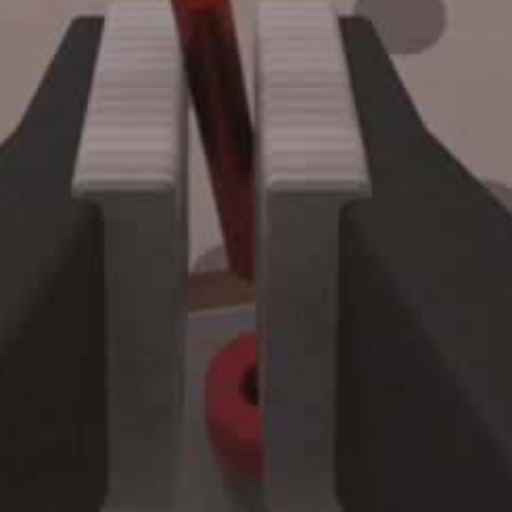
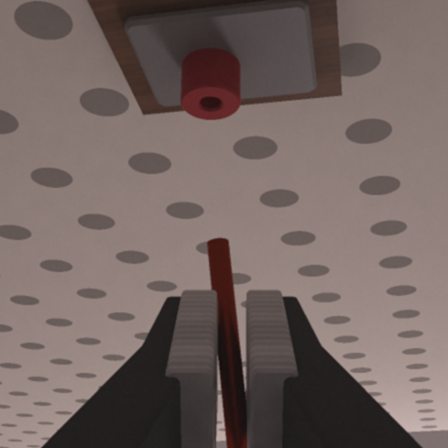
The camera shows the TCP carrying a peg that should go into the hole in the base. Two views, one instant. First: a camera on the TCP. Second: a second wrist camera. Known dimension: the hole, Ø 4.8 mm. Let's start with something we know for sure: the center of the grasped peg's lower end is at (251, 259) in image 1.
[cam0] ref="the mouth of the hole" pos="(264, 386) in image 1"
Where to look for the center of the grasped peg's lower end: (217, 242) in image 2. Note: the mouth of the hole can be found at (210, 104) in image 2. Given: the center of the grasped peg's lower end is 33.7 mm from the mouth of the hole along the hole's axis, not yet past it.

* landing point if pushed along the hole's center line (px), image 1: (247, 387)
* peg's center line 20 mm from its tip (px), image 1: (230, 154)
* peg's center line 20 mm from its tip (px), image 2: (227, 337)
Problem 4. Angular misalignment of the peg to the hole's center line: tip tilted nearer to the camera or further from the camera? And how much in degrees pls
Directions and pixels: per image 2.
2° nearer
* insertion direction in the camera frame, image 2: [0.00, -0.91, 0.41]
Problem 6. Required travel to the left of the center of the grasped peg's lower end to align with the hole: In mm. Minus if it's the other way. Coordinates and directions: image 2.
2
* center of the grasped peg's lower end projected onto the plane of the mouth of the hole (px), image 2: (219, 103)
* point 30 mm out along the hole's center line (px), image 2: (208, 226)
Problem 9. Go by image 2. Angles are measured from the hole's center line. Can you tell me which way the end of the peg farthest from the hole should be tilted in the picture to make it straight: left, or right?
Left
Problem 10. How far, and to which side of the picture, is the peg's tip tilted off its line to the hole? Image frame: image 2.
6° to the left
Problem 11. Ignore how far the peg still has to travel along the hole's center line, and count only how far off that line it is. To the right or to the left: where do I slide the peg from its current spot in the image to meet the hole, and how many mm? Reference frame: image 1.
To the right, 2 mm
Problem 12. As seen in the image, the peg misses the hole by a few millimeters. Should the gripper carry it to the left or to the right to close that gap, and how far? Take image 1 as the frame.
To the right, 2 mm
